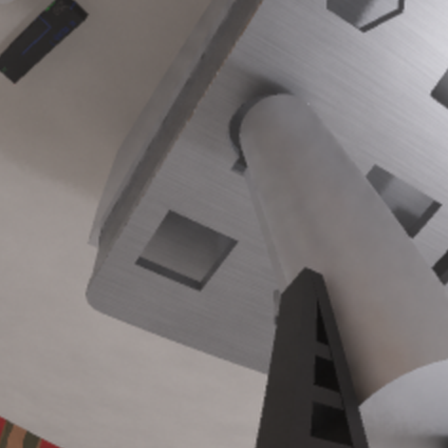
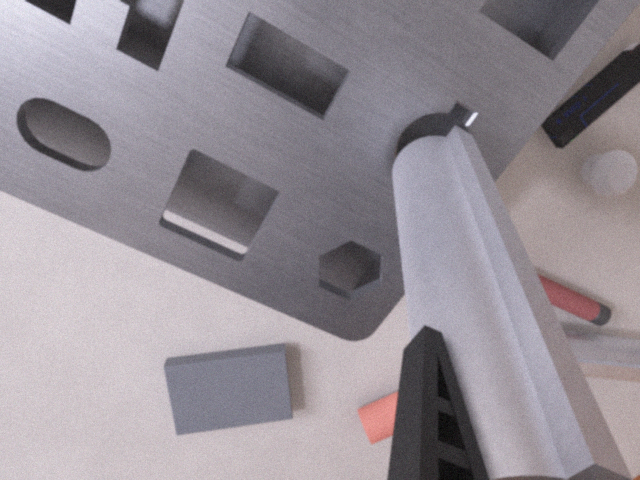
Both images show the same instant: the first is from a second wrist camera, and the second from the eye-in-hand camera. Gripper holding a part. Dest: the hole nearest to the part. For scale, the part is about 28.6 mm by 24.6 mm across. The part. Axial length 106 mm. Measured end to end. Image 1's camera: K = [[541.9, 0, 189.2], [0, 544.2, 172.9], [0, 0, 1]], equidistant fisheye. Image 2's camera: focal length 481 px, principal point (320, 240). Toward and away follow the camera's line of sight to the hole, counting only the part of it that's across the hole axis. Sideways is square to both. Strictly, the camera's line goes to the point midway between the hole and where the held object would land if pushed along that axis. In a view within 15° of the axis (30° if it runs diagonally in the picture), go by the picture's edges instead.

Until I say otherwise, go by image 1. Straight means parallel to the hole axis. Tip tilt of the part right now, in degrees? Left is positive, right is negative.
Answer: +5°
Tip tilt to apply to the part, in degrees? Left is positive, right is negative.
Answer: -5°
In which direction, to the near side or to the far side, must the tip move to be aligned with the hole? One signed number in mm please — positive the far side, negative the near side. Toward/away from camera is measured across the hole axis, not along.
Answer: 3
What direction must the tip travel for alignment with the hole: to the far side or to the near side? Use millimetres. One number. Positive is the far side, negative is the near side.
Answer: 3
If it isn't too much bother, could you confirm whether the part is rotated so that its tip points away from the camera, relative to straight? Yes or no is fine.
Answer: Yes
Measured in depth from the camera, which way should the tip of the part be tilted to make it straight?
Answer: Toward the camera
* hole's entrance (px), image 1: (269, 133)
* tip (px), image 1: (280, 134)
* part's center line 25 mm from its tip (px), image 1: (299, 169)
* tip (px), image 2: (431, 172)
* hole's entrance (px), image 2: (434, 152)
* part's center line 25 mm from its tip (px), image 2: (441, 213)
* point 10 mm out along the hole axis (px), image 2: (441, 163)
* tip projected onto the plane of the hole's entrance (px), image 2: (426, 163)
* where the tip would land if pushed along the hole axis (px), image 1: (277, 122)
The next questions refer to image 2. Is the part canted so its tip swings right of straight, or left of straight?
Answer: Right
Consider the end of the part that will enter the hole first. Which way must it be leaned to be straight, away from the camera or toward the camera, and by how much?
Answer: Away from the camera, 2°
